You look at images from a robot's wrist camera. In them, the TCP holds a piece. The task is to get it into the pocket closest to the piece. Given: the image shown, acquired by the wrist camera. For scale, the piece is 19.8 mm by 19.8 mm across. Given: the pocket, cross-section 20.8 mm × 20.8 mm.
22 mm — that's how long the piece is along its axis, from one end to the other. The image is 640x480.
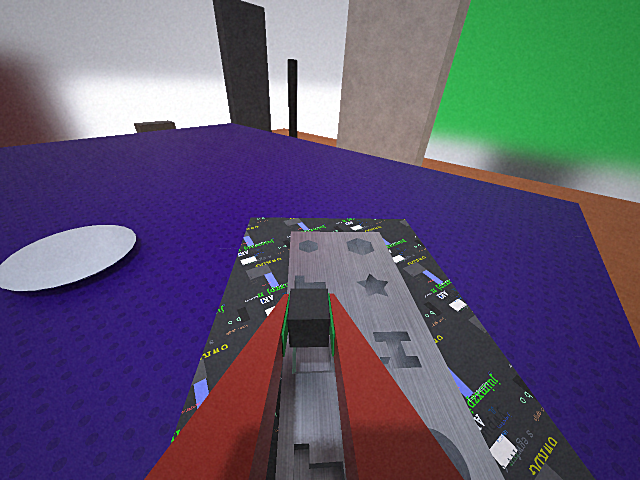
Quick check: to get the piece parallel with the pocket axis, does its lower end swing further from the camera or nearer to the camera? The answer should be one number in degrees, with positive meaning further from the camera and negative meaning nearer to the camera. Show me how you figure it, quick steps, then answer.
Lower end at (309, 330)
20 mm back along its center line: (309, 305)
If it were straight, that would be at (310, 306)
The difference has a component of 1.3 px further from the camera
At about 1.63 px/mm, that's 1.3 / 1.63 = 0.8 mm
Its top leans asin(0.8 / 20) = 2° that way, so its lower end points nearer to the camera
So: 2
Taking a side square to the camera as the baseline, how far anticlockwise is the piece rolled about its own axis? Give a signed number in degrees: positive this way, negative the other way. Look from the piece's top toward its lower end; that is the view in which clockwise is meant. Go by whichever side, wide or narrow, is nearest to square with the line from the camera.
-1
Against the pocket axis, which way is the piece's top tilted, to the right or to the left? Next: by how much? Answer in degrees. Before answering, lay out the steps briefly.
Lower end at (309, 330)
20 mm back along its center line: (309, 305)
If it were straight, that would be at (310, 306)
The difference has a component of 1.5 px to the left
At about 2.01 px/mm, that's 1.5 / 2.01 = 0.7 mm
Its top leans asin(0.7 / 20) = 2° that way, so its lower end points to the right
So: Left, 2 degrees
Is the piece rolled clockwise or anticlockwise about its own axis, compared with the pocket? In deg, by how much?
Clockwise, 2 degrees
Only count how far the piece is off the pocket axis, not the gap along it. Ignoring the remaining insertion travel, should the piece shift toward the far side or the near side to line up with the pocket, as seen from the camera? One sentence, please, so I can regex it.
It should shift toward the far side.
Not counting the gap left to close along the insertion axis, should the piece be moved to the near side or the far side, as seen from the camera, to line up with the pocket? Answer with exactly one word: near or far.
far
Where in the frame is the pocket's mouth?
(313, 351)
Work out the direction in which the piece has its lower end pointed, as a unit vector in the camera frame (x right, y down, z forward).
[-0.01, 0.85, 0.53]
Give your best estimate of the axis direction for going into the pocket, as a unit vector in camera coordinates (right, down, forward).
[-0.05, 0.82, 0.56]
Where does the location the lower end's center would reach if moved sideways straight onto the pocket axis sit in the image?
(314, 329)
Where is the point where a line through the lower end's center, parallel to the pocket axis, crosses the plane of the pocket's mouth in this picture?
(308, 353)
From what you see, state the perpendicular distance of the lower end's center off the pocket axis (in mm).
3.3 mm
